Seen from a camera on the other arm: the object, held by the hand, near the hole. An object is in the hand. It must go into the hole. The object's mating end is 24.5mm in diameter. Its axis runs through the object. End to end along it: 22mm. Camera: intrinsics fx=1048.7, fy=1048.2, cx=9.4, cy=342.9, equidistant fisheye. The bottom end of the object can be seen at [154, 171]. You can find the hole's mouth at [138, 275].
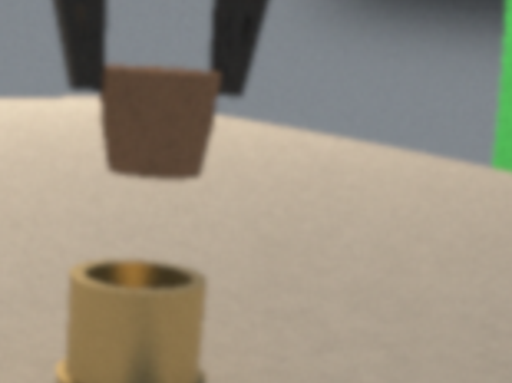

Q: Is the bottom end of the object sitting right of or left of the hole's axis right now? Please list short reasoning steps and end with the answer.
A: Leading end at [154, 171], hole at [138, 275]
Gap along the axis ≈ 24.4 mm
Pushed straight in, it lands at [147, 280]
Its miss has a component of 9.3 px right
Scale that way ≈ 4.46 px/mm
Offset = 9.3 / 4.46 = 2.1 mm
Answer: Right
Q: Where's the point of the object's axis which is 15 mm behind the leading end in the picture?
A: [158, 103]
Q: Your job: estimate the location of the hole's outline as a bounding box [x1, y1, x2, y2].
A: [83, 262, 193, 289]
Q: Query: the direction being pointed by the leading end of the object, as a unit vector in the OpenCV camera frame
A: [-0.03, 0.95, 0.31]
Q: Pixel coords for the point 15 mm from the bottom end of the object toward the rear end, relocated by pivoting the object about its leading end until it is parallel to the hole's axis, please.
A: [158, 103]
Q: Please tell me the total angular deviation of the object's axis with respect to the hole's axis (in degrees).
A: 0
